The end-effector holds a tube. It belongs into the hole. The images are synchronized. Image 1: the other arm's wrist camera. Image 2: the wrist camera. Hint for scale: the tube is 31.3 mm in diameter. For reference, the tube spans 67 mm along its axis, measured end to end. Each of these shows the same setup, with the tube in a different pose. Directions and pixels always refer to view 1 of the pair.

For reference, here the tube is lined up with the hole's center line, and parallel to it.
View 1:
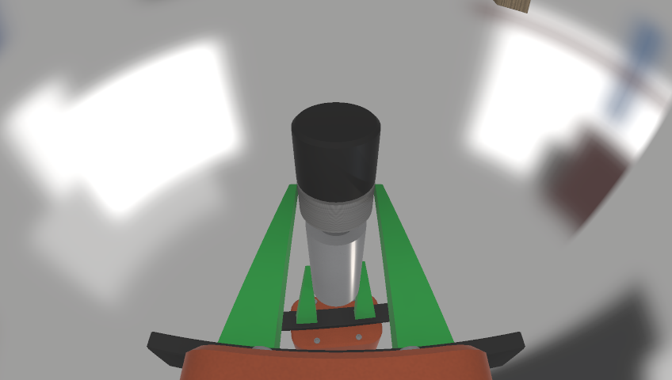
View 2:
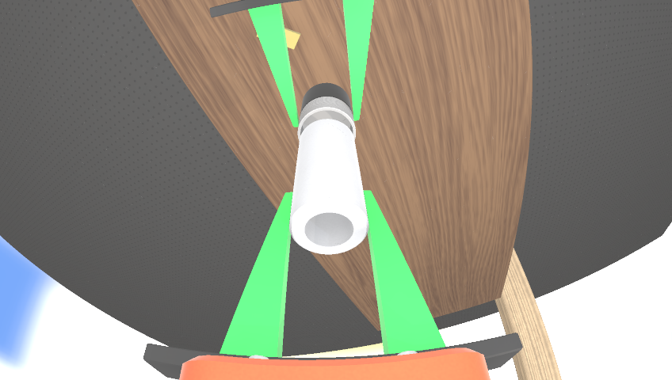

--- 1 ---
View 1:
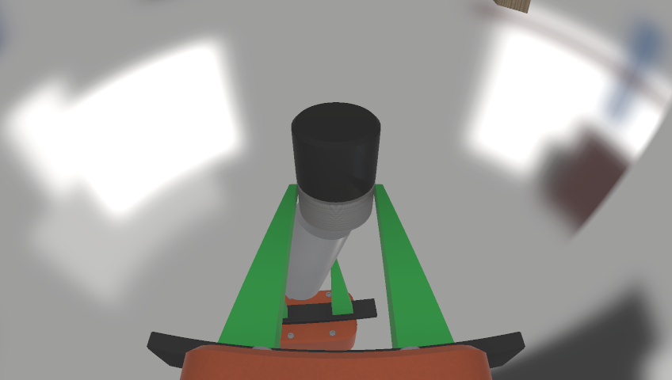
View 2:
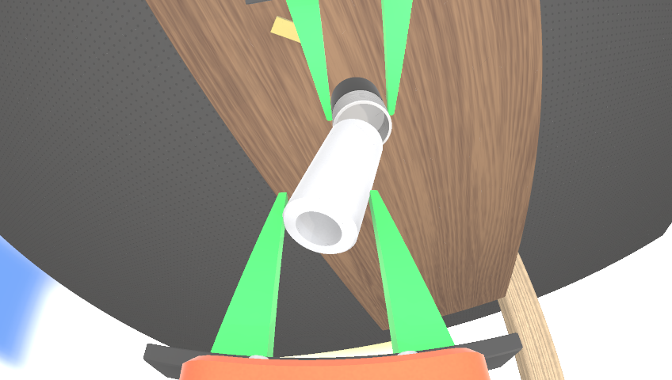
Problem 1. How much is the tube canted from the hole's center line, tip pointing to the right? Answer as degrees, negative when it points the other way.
17.3

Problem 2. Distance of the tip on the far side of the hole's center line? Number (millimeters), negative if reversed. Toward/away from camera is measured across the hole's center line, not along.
4

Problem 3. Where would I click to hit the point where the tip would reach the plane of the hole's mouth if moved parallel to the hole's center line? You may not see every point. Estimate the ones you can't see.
(324, 200)

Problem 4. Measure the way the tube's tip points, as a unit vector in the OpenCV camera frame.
[0.30, -0.71, -0.63]

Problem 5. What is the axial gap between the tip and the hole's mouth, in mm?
11 mm
